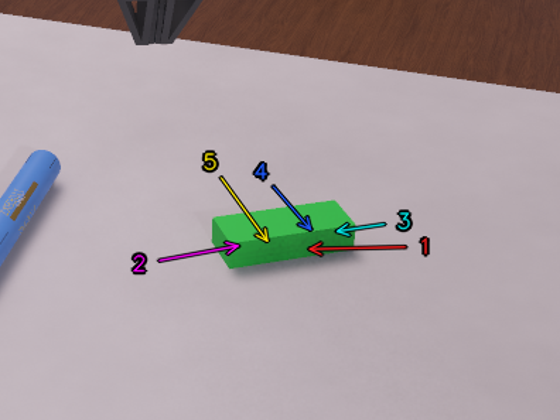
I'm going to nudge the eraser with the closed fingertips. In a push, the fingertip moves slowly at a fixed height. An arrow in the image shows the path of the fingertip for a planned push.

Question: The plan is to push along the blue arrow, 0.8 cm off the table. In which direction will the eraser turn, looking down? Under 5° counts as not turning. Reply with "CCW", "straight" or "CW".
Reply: CW
